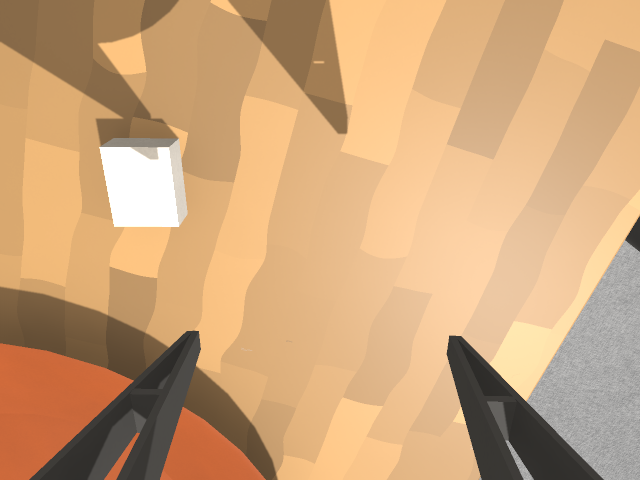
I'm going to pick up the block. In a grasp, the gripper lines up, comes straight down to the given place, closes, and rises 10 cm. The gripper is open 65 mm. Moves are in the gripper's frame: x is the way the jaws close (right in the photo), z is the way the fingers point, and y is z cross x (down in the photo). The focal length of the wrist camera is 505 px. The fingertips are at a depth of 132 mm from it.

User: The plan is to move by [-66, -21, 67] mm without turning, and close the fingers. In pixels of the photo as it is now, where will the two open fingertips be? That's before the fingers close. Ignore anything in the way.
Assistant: [57, 178] and [234, 181]

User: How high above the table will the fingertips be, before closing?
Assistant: 7 mm

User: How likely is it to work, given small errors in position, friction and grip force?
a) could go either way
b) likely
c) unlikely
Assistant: b

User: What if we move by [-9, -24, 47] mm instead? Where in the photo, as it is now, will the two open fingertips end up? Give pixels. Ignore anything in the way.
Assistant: [197, 192] and [397, 196]

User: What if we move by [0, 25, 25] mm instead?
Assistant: [224, 357] and [422, 361]

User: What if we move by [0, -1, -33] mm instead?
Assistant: [162, 432] and [482, 439]
